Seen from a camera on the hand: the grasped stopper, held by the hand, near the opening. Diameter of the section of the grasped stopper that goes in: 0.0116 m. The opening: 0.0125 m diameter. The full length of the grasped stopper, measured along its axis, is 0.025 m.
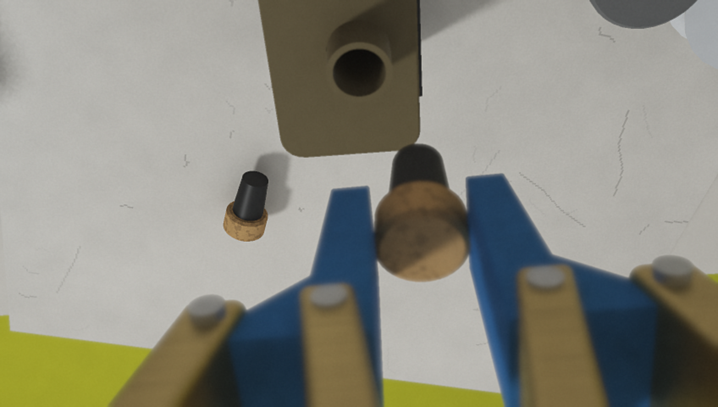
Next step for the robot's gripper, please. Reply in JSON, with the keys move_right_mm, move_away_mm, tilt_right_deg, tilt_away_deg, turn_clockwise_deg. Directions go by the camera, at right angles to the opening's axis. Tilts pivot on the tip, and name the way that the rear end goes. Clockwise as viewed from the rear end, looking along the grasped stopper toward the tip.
{"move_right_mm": -10.5, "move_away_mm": -0.4, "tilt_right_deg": 3, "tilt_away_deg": 0, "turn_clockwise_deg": 0}
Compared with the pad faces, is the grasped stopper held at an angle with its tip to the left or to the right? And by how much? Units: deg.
right, 3 deg
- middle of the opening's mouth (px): (359, 73)
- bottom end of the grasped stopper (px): (417, 164)
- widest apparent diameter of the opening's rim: 53 px
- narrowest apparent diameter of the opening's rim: 48 px
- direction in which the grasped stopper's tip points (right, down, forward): [0.03, -0.61, 0.79]
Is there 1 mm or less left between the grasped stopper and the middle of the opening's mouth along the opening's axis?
no
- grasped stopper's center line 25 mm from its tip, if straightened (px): (429, 249)
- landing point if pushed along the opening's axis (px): (404, 70)
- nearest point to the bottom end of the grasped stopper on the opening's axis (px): (363, 168)
